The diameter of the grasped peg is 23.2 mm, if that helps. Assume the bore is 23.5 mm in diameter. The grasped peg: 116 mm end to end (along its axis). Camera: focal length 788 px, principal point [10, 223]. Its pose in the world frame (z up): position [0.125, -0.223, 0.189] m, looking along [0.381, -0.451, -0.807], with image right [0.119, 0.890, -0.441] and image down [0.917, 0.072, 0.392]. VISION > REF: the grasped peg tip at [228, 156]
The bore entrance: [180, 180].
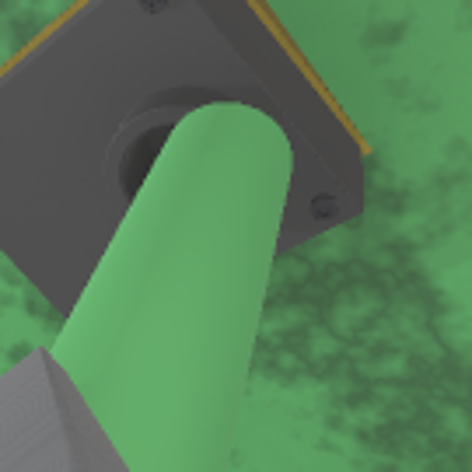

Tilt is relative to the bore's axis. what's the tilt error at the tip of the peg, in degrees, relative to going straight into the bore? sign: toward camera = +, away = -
-2°
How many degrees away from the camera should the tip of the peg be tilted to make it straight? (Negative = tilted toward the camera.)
-2°
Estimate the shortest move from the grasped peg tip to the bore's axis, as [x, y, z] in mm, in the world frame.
[6.3, -9.8, 0.0]
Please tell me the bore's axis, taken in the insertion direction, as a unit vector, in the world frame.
[-0.14, -0.09, -0.99]
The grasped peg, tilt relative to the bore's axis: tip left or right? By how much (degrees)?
Right, 3°
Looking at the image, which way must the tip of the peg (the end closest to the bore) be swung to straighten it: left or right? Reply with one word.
left
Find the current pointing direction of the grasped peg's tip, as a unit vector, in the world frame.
[-0.09, -0.06, -0.99]
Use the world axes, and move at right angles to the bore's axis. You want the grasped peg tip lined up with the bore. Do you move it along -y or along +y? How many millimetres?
-y, 9.8 mm
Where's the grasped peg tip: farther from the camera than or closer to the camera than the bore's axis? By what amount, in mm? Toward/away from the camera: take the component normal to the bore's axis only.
Closer, 9.0 mm
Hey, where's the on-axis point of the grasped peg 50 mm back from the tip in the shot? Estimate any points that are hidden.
[172, 304]
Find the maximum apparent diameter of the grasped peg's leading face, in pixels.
104 px
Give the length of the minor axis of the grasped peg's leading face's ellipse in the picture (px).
92 px
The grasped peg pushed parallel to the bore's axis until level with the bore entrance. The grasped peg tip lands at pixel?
[230, 151]
